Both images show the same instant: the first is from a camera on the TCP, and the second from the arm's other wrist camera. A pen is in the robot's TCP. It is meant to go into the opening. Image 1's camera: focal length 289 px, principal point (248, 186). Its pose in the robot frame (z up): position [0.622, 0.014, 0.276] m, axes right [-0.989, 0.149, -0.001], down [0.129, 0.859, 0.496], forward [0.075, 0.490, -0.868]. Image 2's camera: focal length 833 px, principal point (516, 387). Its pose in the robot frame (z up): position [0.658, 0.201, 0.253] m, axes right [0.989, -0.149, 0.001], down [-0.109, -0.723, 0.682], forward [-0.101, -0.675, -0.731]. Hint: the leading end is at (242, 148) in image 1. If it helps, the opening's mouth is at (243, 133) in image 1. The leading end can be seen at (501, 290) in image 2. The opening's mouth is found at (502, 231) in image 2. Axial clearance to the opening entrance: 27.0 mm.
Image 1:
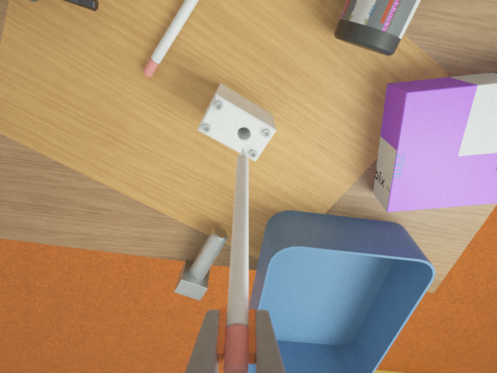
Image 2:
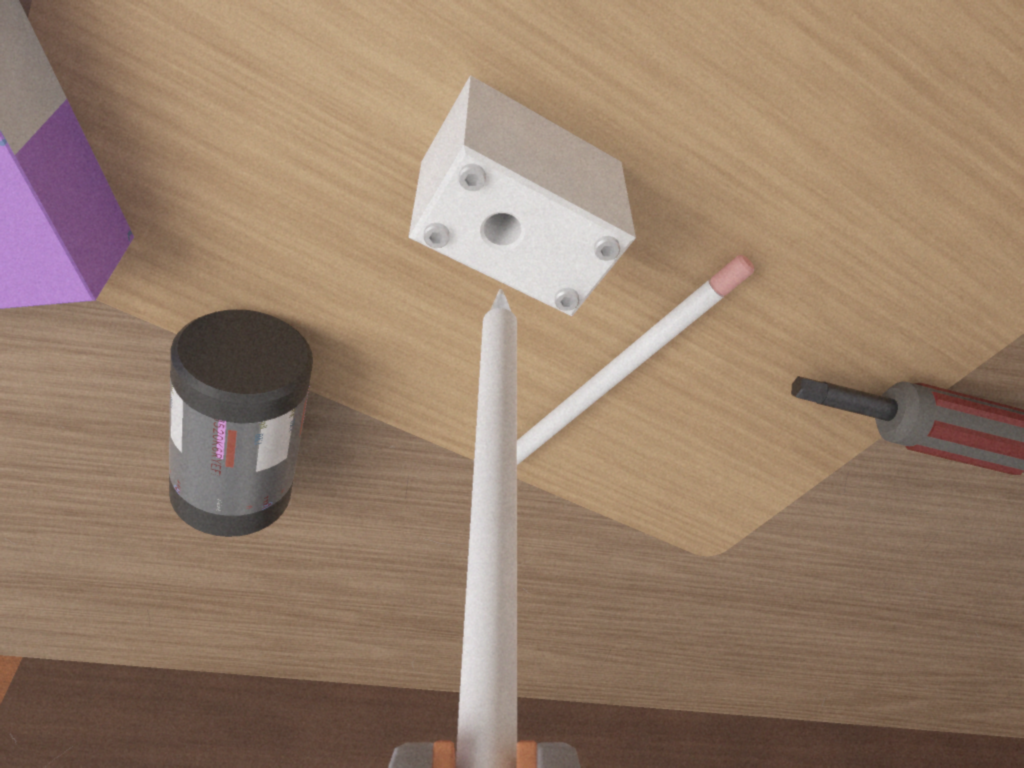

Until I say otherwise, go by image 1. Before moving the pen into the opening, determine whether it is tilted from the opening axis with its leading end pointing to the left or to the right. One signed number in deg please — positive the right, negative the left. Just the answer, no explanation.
0
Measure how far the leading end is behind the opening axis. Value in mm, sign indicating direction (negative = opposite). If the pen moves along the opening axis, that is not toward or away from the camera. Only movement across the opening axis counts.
1
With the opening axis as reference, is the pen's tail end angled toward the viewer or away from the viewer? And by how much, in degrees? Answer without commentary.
Away, 7°
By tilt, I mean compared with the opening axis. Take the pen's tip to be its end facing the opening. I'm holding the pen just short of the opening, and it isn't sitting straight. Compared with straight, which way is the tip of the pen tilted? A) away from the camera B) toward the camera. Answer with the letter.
B
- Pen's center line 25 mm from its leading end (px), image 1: (242, 169)
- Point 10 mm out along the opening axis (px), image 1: (243, 138)
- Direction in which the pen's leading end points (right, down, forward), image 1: [0.00, -0.59, 0.81]
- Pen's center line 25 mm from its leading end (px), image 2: (499, 349)
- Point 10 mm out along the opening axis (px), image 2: (502, 253)
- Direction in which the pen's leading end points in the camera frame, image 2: [0.00, -0.59, 0.81]
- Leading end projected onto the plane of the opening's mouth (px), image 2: (502, 227)
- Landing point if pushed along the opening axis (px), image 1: (243, 135)
